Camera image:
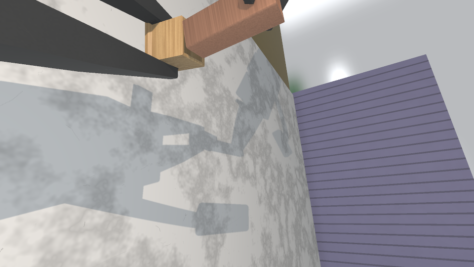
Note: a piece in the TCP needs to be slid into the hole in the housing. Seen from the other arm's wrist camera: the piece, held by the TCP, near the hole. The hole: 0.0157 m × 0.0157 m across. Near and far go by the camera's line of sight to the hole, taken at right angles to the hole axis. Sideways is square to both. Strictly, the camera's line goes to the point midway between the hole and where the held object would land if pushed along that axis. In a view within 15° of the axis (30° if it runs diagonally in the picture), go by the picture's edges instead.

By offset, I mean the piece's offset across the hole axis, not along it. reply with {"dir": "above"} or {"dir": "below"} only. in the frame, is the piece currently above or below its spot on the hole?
{"dir": "above"}
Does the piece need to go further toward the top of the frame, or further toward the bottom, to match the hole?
Further toward the bottom
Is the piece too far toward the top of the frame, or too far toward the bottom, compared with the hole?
Too far toward the top
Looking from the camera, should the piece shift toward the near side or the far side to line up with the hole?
Far side
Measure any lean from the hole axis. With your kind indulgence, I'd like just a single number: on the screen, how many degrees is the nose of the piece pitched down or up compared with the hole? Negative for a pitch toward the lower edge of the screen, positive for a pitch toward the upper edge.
-10.3°
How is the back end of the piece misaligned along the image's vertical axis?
Tilted up
